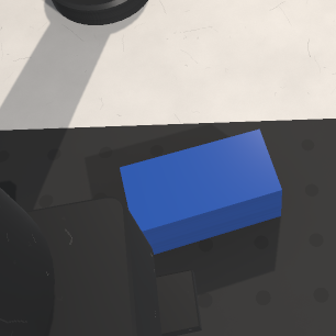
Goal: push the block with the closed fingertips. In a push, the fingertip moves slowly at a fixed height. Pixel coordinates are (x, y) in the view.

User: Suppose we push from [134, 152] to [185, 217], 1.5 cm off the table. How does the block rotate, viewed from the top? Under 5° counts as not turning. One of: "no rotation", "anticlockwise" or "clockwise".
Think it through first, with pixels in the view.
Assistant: In the view, it goes mostly down.
The center of mass is at [203, 192]. Projected to the push's height, it's at [205, 196].
The push's line passes left of the center of mass.
Pushing down, left of the center of mass, turns it counterclockwise.
Answer: anticlockwise
